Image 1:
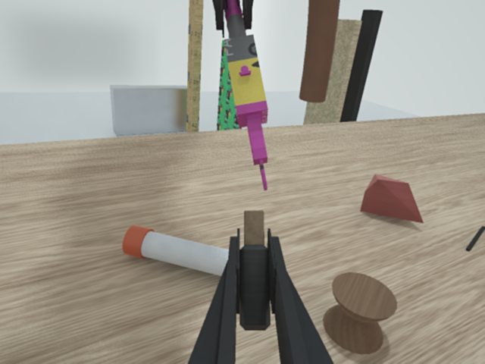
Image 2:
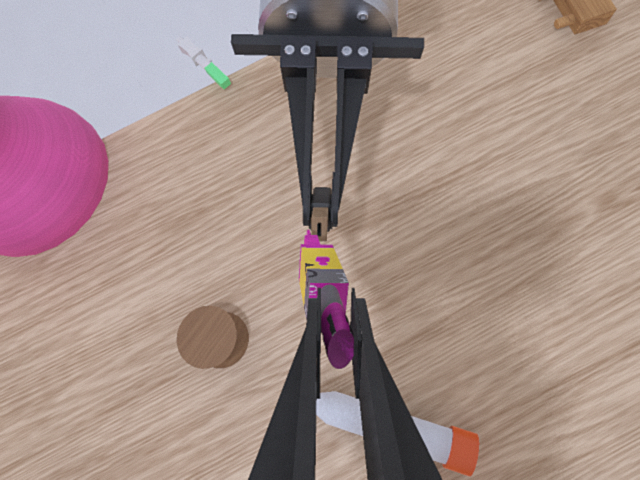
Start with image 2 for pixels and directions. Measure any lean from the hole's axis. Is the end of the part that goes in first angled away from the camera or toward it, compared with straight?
away

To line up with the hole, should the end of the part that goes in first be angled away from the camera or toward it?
toward

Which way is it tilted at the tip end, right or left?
left

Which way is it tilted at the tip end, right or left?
left

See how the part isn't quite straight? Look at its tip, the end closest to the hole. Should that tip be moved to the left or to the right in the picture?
Right

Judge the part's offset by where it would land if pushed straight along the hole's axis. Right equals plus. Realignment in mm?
5 mm

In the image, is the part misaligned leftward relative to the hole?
Yes

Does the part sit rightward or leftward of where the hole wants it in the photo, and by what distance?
Leftward, 5 mm
